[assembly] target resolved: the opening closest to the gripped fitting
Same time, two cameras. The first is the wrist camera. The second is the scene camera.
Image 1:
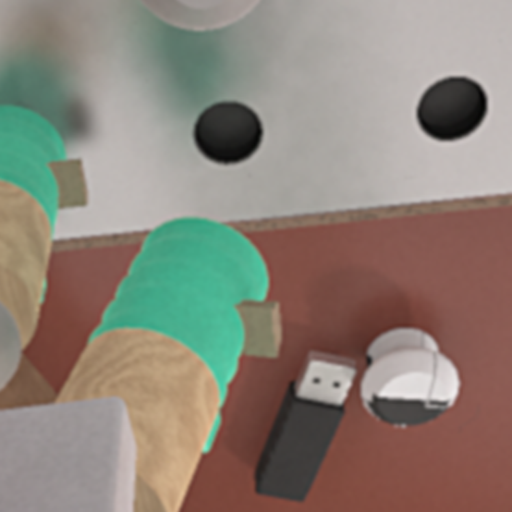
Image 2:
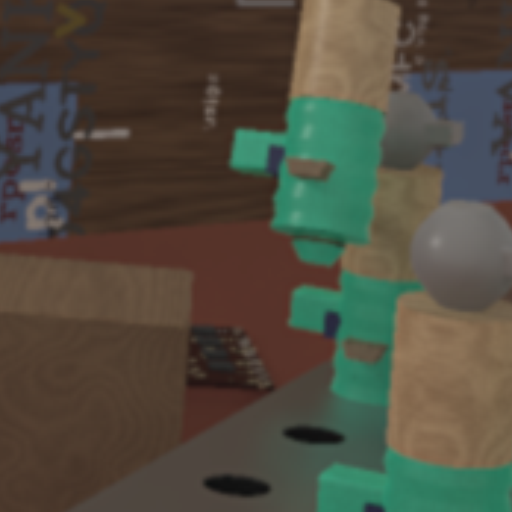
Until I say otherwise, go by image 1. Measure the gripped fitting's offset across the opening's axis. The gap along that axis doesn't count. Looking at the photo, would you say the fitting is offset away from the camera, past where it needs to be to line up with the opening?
Yes
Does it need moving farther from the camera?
No.
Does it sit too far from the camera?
Yes.
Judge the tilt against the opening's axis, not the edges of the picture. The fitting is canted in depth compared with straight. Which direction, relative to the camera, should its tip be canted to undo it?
Away from the camera
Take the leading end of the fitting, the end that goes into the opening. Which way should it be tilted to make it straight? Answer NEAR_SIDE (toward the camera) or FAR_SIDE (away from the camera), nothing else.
FAR_SIDE
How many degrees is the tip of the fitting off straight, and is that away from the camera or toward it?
3°, toward the camera
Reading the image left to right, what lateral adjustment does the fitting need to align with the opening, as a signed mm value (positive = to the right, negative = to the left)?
+3.4 mm
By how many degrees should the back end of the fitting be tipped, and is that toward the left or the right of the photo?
17°, toward the right.
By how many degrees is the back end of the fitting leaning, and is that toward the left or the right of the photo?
17°, toward the left.
